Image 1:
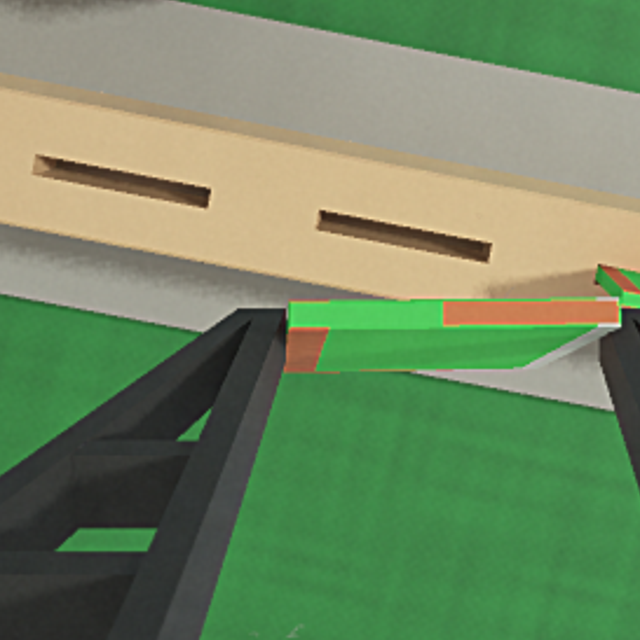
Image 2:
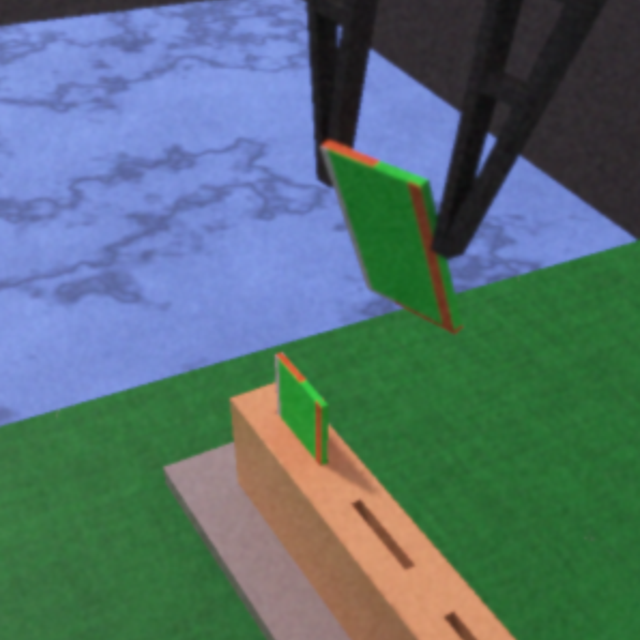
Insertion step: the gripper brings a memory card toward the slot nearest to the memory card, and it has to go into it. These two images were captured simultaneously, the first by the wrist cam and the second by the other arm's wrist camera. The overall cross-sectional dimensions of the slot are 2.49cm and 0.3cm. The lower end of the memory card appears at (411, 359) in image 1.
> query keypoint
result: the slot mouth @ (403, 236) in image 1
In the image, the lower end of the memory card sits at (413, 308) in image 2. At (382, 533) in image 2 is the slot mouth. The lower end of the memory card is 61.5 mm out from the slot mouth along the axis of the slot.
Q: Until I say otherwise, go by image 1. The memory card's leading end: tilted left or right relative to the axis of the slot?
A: left

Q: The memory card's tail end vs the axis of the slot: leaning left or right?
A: right

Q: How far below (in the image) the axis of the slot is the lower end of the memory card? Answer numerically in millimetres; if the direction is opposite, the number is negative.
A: 4.0

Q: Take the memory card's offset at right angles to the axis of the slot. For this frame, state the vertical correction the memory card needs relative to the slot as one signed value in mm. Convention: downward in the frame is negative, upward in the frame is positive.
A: +4.0 mm

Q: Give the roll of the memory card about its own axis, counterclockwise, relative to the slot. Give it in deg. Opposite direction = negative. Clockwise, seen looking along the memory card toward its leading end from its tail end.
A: 11

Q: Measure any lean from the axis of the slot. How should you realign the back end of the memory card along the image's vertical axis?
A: Tilt it down

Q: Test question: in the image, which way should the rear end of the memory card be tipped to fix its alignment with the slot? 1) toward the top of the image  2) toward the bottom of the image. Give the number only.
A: 2

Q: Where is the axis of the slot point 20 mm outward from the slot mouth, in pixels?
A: (403, 256)

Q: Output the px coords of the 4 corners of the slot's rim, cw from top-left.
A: (318, 209), (492, 243), (488, 263), (314, 229)

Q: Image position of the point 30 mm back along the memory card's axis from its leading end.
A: (453, 317)

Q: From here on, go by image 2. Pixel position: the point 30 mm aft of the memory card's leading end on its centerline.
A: (375, 172)

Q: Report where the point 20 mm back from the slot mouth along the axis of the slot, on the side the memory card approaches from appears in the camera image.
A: (387, 474)

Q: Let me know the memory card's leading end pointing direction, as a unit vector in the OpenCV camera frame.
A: [0.25, 0.53, 0.81]

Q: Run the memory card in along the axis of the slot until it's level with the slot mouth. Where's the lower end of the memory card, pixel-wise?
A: (391, 523)

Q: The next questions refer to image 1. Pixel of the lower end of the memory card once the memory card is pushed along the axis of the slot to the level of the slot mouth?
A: (409, 264)
